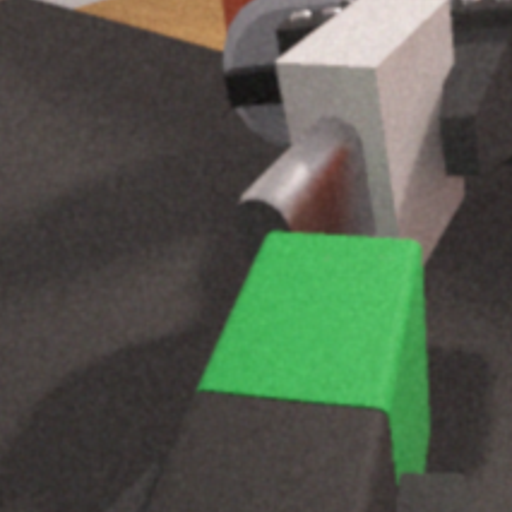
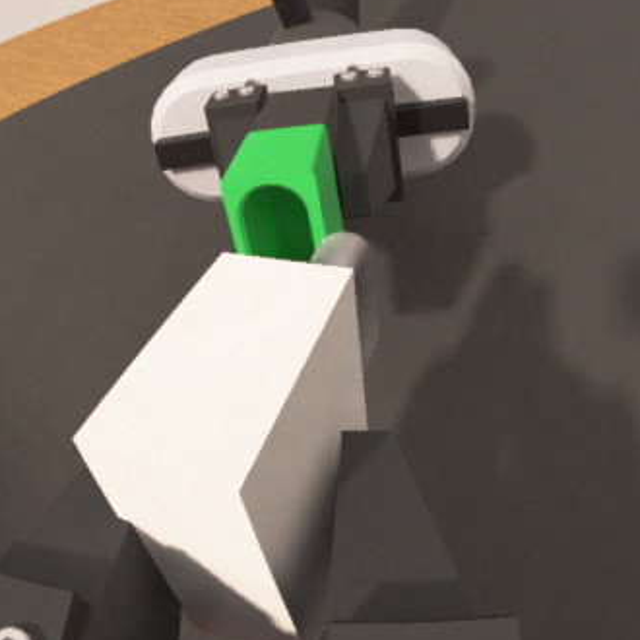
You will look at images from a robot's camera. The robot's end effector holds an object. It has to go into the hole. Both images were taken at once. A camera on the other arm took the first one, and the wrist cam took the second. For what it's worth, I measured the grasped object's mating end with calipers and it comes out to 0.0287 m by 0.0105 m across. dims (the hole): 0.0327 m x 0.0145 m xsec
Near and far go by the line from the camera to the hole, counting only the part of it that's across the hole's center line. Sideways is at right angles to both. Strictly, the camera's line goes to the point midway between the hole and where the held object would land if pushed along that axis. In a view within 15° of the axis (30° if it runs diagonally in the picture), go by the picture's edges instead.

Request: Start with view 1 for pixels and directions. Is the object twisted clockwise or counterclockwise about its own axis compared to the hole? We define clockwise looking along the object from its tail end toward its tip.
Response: Clockwise
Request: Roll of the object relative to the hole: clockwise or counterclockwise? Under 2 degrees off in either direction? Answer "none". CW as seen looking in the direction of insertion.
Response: Clockwise
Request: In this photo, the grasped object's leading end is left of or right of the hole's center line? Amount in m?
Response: 0.0151 m left
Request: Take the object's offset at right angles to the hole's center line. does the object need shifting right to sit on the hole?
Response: yes
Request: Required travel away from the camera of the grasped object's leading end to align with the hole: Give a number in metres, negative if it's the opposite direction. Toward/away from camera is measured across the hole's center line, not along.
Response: -0.0059
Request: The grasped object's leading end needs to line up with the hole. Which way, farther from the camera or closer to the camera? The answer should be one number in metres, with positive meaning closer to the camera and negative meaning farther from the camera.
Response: 0.0059
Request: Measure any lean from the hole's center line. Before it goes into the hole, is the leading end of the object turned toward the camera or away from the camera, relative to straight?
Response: away
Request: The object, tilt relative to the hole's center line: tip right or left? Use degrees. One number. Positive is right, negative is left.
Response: -13
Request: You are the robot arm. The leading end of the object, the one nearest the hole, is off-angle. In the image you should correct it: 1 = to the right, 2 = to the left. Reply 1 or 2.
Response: 1
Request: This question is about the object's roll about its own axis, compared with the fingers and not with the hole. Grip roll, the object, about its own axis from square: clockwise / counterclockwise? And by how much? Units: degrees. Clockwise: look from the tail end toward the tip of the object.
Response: 2 degrees counterclockwise
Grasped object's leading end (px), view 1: (275, 268)
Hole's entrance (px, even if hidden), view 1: (354, 345)
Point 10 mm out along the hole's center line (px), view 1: (366, 299)
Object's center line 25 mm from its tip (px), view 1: (341, 188)
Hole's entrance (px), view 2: (282, 254)
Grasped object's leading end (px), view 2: (351, 291)
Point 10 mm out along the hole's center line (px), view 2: (275, 280)
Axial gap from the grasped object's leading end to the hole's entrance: 0.0160 m
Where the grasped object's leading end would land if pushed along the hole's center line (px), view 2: (355, 248)
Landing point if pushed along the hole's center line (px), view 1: (246, 336)
